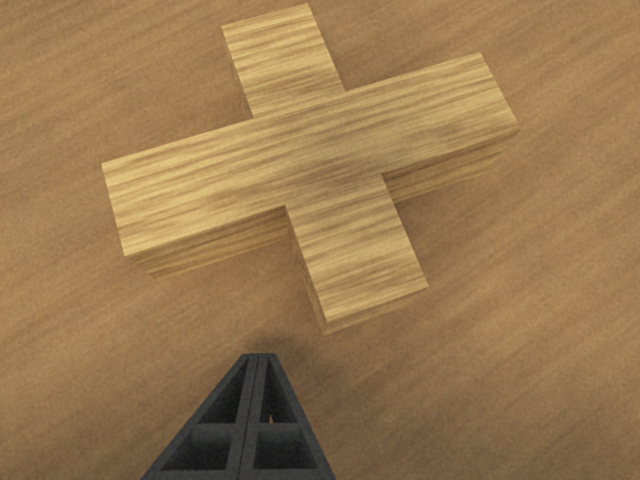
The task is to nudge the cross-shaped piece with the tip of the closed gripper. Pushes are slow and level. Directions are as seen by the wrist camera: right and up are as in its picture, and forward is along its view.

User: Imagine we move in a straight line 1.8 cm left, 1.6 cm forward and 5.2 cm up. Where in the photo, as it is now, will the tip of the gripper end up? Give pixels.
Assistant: (196, 162)

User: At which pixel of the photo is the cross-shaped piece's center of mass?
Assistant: (315, 168)

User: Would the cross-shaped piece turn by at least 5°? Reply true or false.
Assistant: true
